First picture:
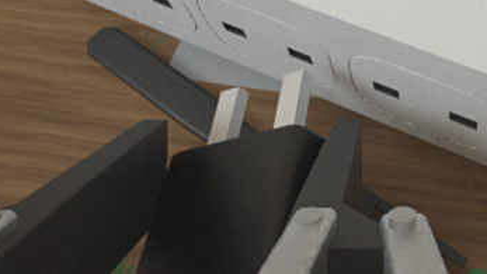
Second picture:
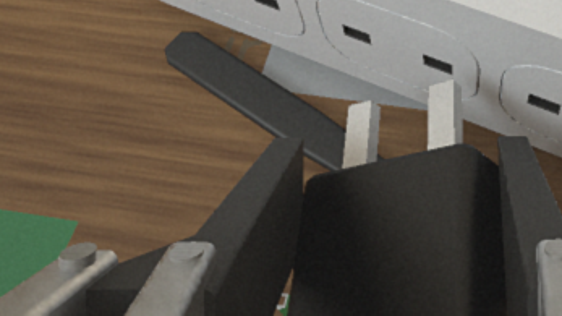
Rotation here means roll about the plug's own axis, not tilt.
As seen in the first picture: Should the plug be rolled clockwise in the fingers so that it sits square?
Yes
